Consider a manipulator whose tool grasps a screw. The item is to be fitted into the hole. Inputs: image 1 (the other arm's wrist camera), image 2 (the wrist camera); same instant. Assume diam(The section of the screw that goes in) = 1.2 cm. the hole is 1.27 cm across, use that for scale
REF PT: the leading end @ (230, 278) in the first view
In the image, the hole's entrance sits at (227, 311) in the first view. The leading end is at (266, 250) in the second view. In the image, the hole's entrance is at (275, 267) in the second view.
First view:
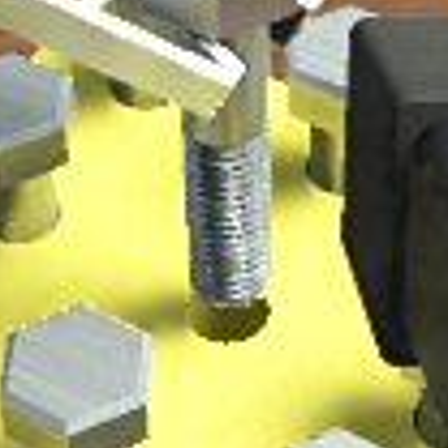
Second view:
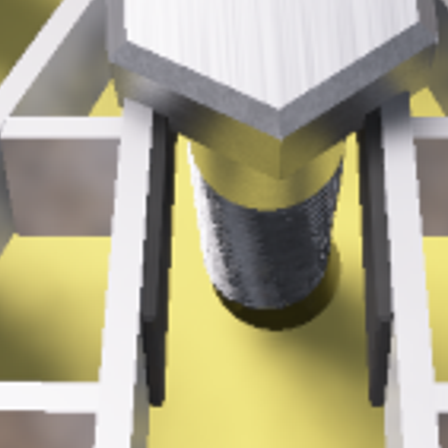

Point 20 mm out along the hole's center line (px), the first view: (224, 219)
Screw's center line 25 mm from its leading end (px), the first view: (226, 157)
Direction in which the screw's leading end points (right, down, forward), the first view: [0.06, 0.70, 0.72]
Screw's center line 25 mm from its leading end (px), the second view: (266, 167)
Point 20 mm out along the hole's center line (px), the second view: (276, 208)
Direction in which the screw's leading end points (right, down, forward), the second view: [0.00, 0.37, 0.93]
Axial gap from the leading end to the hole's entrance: 0.65 cm
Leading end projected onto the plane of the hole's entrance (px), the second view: (266, 267)
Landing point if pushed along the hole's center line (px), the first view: (230, 307)
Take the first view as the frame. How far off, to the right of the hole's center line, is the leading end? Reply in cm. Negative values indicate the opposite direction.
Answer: 0.05
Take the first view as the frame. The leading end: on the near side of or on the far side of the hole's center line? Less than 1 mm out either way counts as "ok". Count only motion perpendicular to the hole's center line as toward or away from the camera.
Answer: ok
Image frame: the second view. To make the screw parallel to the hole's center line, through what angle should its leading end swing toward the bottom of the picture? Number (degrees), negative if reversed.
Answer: 0
